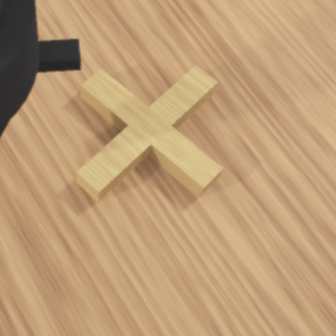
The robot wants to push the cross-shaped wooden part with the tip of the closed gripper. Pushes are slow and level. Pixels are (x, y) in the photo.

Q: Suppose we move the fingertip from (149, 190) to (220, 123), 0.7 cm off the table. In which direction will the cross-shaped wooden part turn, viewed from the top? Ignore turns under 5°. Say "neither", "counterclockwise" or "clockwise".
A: counterclockwise
